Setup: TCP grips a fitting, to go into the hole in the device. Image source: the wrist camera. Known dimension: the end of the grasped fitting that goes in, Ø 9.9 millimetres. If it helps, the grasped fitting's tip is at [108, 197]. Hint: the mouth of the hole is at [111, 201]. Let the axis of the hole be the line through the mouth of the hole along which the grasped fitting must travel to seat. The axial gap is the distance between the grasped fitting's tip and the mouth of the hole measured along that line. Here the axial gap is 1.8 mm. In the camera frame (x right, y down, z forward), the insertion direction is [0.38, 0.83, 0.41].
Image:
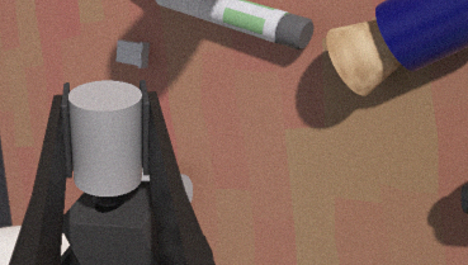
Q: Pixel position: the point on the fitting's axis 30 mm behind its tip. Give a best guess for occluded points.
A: [105, 104]
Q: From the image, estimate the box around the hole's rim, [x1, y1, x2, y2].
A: [94, 190, 127, 212]
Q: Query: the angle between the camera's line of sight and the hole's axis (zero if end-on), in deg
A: 60 deg
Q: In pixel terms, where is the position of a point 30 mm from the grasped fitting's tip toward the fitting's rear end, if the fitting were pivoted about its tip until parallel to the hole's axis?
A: [66, 110]
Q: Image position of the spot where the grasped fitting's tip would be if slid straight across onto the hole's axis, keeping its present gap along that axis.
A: [108, 196]
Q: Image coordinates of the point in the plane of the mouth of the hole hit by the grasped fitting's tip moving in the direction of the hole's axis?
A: [110, 201]
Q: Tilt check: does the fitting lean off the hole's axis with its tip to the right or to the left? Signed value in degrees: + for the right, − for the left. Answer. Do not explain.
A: -20
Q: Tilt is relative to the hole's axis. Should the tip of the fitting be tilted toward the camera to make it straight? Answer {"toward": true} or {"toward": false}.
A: {"toward": true}
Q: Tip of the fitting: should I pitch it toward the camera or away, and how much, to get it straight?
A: Toward, 8°
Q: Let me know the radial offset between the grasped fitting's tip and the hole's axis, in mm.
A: 0 mm
